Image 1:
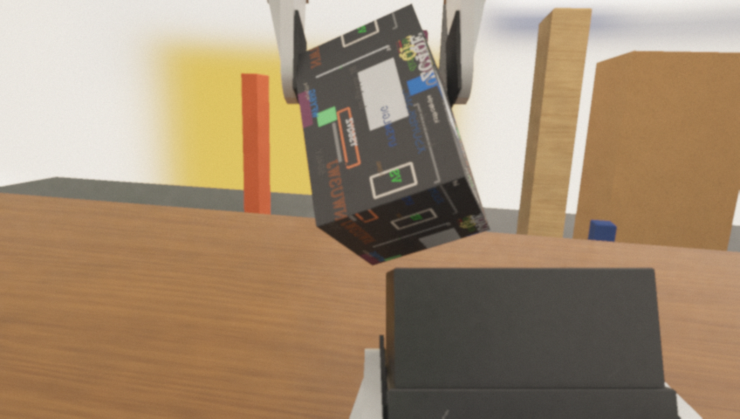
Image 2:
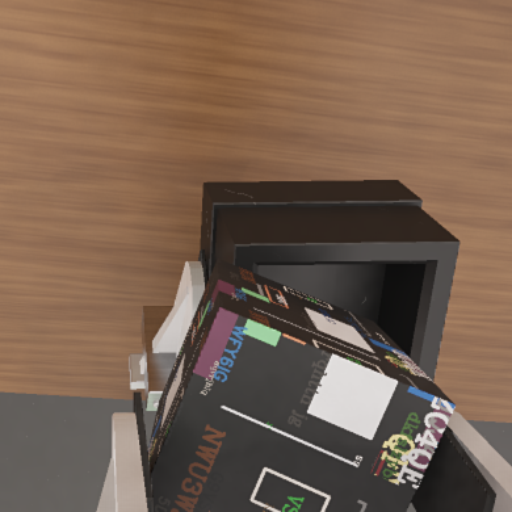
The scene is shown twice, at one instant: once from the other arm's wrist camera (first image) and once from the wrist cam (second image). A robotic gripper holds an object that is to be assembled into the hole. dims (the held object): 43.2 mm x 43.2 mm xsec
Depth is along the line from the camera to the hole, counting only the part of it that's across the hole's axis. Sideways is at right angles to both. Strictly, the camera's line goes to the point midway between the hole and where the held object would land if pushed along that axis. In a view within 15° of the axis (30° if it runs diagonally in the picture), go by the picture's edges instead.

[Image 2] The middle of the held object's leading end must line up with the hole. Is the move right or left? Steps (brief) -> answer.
Leading end at [263, 362], hole at [335, 340]
Gap along the axis ≈ 12.7 mm
Pushed straight in, it lands at [252, 336]
Its miss has a component of 72.0 px left
Scale that way ≈ 3.54 px/mm
Offset = 72.0 / 3.54 = 20.3 mm
=> Right
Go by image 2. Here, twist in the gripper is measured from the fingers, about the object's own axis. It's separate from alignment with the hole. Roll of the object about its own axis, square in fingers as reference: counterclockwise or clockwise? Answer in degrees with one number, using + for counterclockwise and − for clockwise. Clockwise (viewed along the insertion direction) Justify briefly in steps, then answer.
Across its leading end, its midline runs from [187, 330] to [340, 395]
Square in the fingers, that would run from [182, 359] to [347, 365]
So it's rolled about 22° clockwise
=> -22
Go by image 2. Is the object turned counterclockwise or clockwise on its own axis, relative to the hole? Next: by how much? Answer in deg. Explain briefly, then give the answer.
Across its leading end, its midline runs from [187, 330] to [340, 395]
Matched to the hole, that would run from [182, 357] to [347, 367]
So it's rolled about 20° clockwise
=> Clockwise, 20°
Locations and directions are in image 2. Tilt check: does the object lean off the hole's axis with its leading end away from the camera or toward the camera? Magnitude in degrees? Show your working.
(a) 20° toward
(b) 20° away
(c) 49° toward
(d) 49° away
If it were straight, the object would be seen about 36° from end-on
It's seen about 16° from end-on
Its rear end leans 36 - 16 = 20° toward the camera, so its leading end points away from the camera
=> b
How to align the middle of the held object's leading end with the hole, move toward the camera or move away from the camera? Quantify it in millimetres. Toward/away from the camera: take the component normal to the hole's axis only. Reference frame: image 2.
Away, 12.4 mm
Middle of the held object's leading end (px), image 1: [411, 228]
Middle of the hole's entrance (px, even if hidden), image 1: [491, 270]
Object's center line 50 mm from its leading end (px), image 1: [381, 101]
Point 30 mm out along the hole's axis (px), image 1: [487, 172]
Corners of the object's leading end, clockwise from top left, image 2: [217, 258], [373, 321], [309, 467], [159, 400]
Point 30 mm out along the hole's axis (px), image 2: [375, 406]
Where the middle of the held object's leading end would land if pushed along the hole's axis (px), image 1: [411, 270]
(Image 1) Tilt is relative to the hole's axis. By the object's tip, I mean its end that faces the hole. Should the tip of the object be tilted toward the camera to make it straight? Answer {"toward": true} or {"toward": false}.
{"toward": false}
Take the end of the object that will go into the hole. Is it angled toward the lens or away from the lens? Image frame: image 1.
Toward the lens
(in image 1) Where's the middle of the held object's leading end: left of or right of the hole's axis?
Left
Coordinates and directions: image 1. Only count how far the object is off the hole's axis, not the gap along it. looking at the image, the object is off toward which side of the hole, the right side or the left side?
the left side
